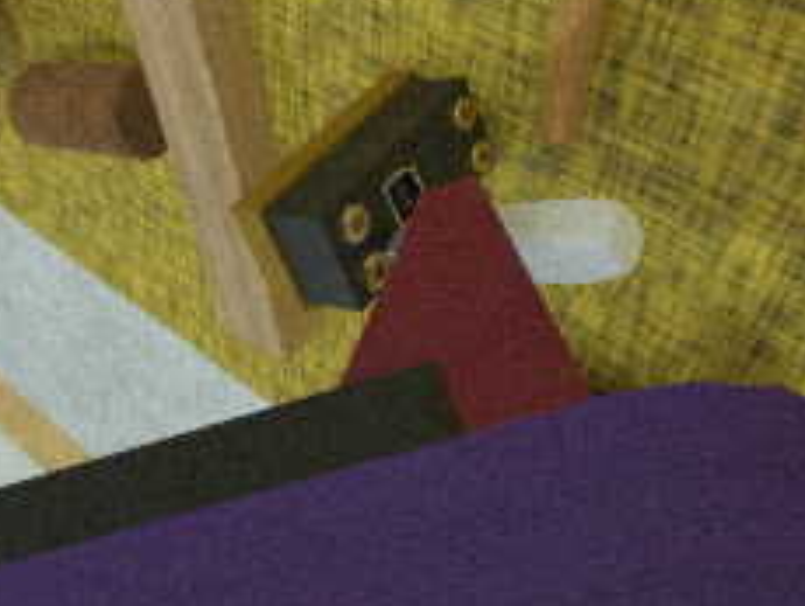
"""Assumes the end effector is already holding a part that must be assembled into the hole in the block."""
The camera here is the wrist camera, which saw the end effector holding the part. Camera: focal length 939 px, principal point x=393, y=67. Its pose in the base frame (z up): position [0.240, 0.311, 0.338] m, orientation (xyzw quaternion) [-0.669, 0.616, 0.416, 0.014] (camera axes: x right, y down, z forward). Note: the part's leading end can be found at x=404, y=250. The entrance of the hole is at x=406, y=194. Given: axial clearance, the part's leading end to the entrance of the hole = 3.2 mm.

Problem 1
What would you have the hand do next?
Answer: Tilt the part's back end 8 degrees toward the bottom of the picture, pivoting on its leading end. Twist it 14 degrees clockwise, as seen from its back end. Shift the part 10.0 mm toward the top of the picture and 2.7 mm to the far side. Then slide it straight in.
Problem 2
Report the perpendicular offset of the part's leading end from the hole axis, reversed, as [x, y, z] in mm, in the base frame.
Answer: [5.5, 1.8, -8.5]
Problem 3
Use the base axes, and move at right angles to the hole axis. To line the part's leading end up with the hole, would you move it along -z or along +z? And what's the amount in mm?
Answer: -z, 8.5 mm
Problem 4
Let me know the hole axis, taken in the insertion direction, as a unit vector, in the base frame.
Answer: [-0.31, 0.95, 0.00]
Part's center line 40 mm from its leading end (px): x=604, y=239
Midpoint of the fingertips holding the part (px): x=470, y=237
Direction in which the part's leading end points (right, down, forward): [-0.74, 0.17, 0.65]
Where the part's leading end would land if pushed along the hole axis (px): x=390, y=248
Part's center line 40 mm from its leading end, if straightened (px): x=606, y=278
